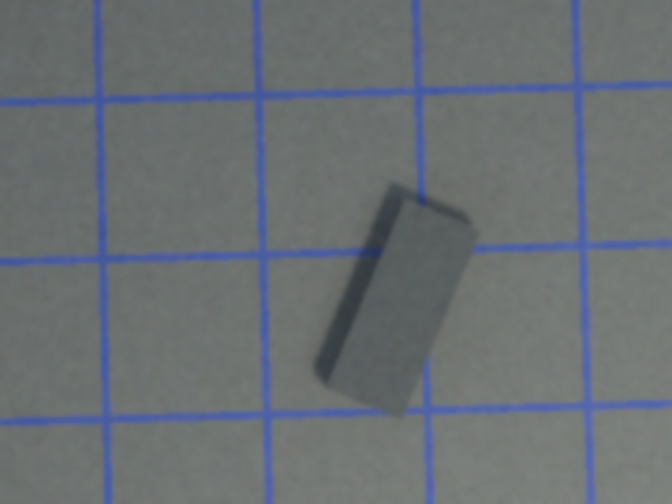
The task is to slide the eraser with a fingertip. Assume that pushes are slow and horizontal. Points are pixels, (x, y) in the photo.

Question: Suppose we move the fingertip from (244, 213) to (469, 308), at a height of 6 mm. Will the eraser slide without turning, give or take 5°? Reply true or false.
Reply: false
